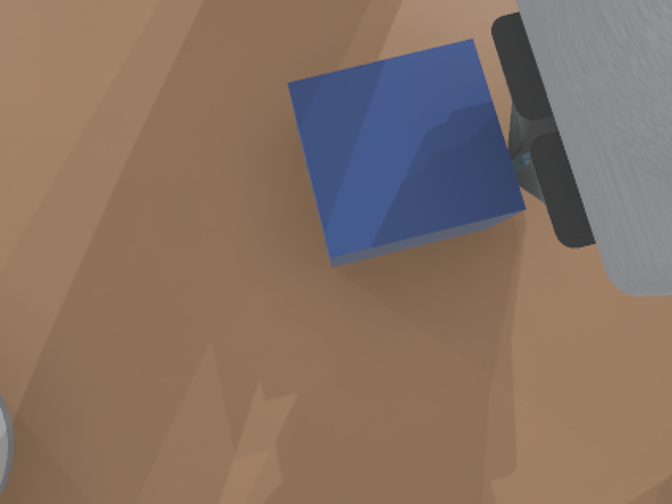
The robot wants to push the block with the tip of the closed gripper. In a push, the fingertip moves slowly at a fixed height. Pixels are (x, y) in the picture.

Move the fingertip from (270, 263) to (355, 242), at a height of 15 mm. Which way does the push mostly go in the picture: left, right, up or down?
right

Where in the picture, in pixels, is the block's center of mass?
(396, 162)

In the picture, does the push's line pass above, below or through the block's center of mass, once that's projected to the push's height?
Below it

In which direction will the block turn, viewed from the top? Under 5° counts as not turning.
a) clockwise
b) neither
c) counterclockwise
c
